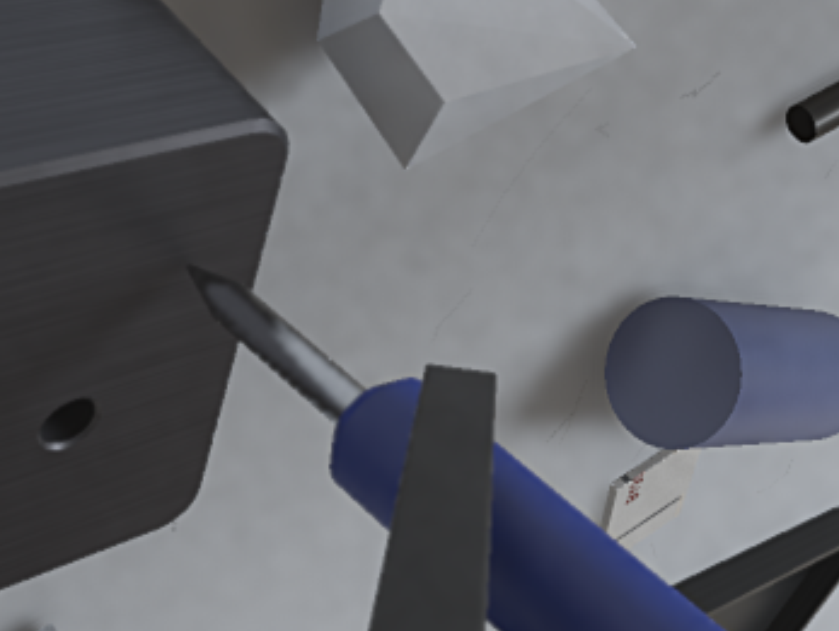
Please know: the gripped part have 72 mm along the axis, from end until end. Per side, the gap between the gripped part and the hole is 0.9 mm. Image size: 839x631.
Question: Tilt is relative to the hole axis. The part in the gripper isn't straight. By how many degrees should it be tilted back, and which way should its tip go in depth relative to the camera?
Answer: 3°, tip toward the camera
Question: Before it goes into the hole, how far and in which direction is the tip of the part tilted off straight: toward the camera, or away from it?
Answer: 3° away from the camera
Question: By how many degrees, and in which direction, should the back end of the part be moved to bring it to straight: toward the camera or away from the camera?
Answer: 3°, away from the camera
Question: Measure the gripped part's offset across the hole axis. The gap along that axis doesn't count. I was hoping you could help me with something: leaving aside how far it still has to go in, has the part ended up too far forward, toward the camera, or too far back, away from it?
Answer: forward
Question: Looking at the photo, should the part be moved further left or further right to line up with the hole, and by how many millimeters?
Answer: Further left, 16.7 mm
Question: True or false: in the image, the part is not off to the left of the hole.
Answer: True
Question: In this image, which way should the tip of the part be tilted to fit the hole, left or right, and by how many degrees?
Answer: Right, 7 degrees
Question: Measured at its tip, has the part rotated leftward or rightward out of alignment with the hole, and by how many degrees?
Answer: Leftward, 7°
